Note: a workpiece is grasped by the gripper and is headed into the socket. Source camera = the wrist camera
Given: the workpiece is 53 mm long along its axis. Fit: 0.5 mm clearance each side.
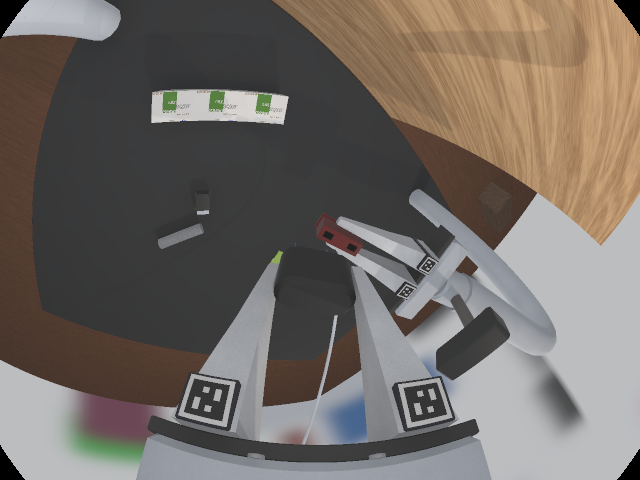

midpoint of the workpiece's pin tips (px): [315, 247]
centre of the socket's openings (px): [340, 241]
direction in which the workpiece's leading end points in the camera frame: [-0.02, -0.51, 0.86]
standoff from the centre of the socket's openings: 20.0 mm
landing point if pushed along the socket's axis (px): [315, 235]
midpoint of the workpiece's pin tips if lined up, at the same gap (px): [342, 253]

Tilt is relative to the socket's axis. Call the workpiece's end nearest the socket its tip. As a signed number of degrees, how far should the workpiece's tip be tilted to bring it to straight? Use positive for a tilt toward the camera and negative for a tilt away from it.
-4°

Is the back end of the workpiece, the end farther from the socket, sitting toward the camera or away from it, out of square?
Away from it

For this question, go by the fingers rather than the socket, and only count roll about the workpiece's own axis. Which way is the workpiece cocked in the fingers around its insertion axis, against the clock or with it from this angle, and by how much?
With the clock, 11°

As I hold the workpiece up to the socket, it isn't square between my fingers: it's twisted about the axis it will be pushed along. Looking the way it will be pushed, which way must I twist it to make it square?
Counterclockwise

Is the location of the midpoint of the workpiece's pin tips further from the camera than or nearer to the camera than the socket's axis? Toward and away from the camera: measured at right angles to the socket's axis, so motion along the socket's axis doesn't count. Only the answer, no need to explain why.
nearer

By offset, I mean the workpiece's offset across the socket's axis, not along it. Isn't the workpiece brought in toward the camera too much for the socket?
Yes

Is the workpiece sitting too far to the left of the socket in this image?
Yes

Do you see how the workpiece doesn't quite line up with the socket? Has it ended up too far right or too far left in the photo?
It's ended up too far left.

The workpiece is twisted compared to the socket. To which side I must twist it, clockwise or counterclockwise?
Clockwise

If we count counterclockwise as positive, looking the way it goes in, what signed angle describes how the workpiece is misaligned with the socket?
15°

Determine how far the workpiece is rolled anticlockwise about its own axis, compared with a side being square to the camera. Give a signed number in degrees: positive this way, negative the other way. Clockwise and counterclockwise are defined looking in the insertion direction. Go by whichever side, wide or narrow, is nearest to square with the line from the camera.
-13
